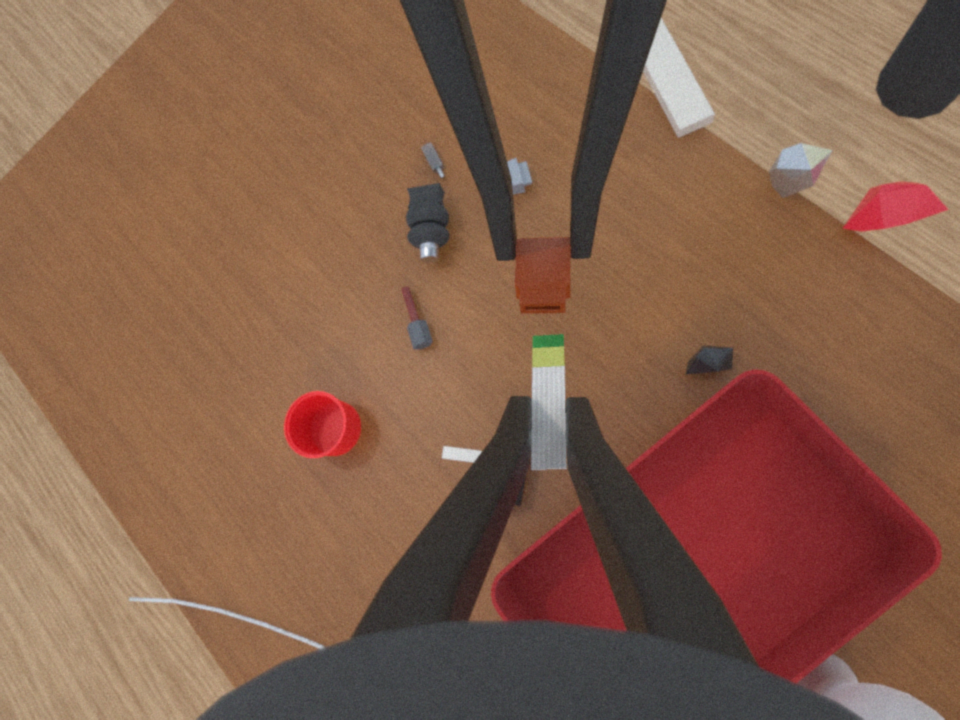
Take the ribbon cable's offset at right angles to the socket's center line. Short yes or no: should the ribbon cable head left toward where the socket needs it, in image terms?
Yes

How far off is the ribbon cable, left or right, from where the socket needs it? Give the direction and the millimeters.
2 mm right

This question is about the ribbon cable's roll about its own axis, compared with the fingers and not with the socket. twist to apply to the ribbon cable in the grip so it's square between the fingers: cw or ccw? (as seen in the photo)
cw
